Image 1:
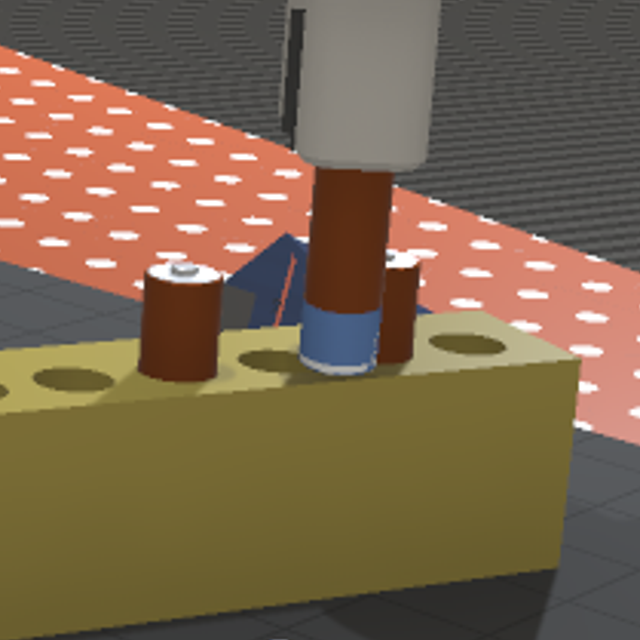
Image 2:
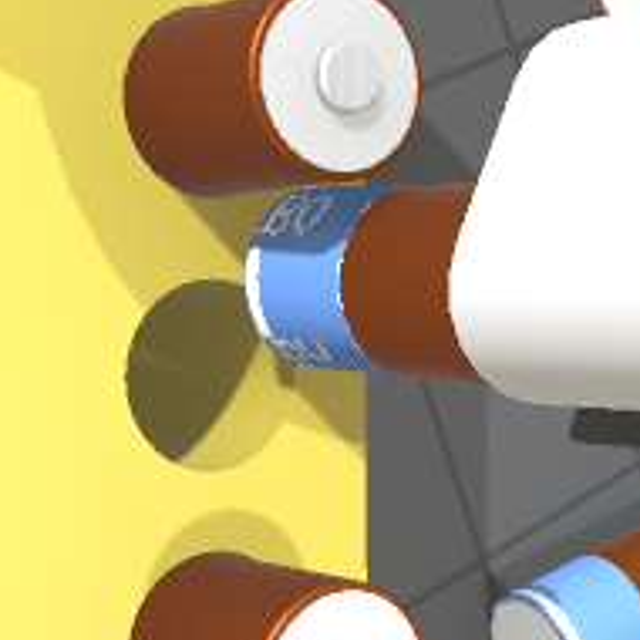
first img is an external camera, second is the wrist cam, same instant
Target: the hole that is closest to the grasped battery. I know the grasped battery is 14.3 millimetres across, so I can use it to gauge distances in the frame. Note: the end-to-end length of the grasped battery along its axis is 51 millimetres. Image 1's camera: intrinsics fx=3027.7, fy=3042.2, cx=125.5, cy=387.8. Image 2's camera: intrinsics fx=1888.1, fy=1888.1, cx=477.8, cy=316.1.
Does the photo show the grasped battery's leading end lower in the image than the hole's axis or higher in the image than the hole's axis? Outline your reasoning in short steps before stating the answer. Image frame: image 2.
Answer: Tip at (316, 276), hole at (212, 375)
Gap along the axis ≈ 1.7 mm
Pushed straight in, it lands at (304, 277)
Its miss has a component of 98.7 px up in the image
Scale that way ≈ 12.78 px/mm
Offset = 98.7 / 12.78 = 7.7 mm
Final answer: higher
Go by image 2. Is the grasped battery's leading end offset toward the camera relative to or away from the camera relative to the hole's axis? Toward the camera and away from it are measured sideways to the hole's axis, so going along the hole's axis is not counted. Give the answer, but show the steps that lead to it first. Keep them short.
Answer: Image 2: tip at (316, 276), hole at (212, 375)
Image 1: tip at (337, 362), hole at (277, 361)
Let g be the gap along the axis, d the offset away from image 2's camera, and s the offset downward in image 2
s ≈ -7.7 mm
In image 2 it looks 7.7 mm out along the axis: 0.5 g + 0.87 d + 0.05 s = 7.7
In image 1 it looks 0.8 mm out along the axis: 0.96 g - 0.24 d - 0.14 s = 0.8
Solving: g = 1.8 mm, d = 8.3 mm
Final answer: away
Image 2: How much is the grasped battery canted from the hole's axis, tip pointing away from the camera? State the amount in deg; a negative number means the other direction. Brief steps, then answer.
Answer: Tip at (316, 276)
10 mm back along its center line: (397, 280)
If it were straight, that would be at (389, 274)
The difference has a component of 8.8 px away from the camera
At about 10.94 px/mm, that's 8.8 / 10.94 = 0.8 mm
Its tail end leans asin(0.8 / 10) = 5° that way, so its tip points toward the camera
Final answer: -5
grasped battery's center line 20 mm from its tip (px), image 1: (346, 258)
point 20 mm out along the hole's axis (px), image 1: (286, 255)
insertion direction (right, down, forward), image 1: [-0.06, 0.95, 0.29]
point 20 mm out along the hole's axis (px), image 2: (358, 382)
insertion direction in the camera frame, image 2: [-0.61, 0.00, 0.79]
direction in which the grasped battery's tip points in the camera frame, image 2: [-0.67, -0.04, 0.74]
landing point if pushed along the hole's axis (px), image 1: (336, 371)
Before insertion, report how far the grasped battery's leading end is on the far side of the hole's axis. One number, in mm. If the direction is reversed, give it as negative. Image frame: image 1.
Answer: -3.1
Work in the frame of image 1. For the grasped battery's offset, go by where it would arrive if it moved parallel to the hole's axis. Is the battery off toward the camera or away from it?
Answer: toward
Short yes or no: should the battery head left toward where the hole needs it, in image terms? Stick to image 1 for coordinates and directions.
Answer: Yes
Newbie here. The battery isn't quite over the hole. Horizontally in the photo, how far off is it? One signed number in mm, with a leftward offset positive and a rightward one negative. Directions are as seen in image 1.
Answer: -10.9 mm
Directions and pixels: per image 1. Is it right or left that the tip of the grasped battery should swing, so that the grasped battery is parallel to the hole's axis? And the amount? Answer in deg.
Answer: 0 degrees
